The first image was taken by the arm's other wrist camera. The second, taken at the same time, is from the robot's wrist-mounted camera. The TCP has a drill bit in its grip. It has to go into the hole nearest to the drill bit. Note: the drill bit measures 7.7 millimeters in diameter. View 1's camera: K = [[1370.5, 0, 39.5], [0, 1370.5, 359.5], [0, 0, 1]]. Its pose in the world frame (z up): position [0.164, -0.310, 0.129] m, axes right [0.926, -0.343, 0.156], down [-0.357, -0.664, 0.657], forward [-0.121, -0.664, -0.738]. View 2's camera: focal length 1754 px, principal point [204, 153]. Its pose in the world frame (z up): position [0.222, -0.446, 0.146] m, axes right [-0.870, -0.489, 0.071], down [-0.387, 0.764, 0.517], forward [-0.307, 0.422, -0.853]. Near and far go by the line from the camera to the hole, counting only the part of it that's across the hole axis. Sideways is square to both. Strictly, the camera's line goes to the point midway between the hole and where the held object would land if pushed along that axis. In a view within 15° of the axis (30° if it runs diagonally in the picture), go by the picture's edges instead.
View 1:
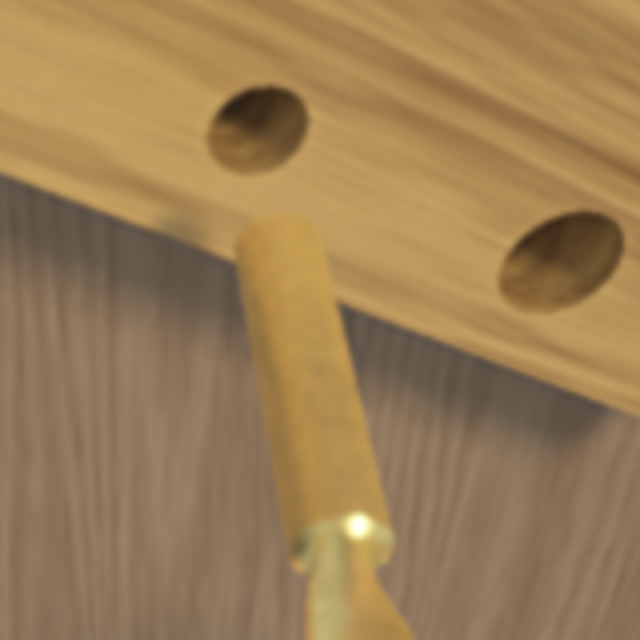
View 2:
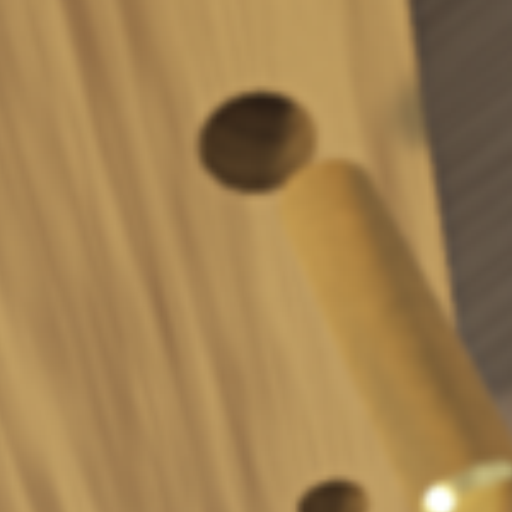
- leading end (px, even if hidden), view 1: [275, 240]
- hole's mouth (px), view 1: [258, 131]
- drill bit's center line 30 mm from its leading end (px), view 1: [332, 507]
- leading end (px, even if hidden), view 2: [324, 195]
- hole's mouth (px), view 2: [257, 143]
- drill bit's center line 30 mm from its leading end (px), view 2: [459, 468]
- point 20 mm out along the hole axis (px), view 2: [284, 285]
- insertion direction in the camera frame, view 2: [-0.07, -0.52, 0.85]
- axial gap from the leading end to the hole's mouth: 11.3 mm
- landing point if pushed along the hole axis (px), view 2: [306, 121]
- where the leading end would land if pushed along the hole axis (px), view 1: [242, 170]
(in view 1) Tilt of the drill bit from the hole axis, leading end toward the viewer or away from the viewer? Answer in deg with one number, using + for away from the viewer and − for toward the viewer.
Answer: -1
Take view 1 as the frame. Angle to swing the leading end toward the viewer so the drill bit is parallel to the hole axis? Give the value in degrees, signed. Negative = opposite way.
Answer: -1
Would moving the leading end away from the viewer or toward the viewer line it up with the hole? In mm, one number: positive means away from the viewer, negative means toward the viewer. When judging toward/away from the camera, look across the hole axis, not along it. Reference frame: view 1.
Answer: -3.3
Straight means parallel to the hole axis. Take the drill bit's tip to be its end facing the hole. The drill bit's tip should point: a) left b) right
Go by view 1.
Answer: a
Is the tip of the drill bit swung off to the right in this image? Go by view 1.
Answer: Yes.
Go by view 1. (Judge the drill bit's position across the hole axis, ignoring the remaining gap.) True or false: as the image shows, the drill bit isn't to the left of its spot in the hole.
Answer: False
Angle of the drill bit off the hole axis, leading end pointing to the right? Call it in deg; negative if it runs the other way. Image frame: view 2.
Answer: -8
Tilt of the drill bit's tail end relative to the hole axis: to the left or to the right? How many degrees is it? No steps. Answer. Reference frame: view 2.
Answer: right, 8°
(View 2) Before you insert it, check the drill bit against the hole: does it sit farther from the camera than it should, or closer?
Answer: Closer
